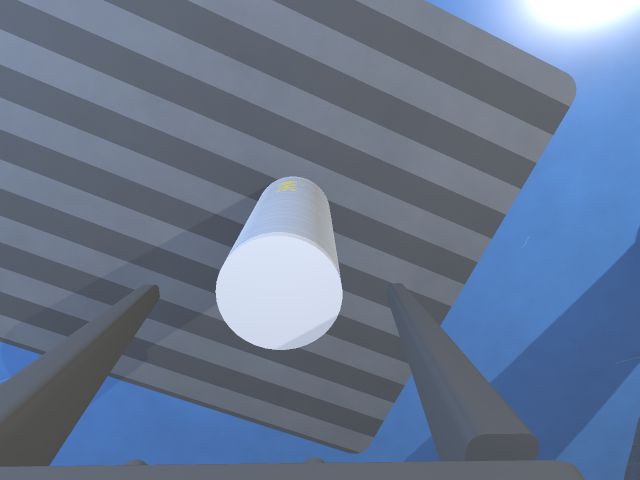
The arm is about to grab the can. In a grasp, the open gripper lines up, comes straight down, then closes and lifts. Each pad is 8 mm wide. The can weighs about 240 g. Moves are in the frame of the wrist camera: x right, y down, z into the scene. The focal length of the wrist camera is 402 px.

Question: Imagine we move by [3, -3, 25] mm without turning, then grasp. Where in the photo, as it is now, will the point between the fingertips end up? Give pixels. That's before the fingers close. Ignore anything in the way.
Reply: [285, 278]

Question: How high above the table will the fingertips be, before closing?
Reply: 106 mm

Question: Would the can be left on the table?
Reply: No
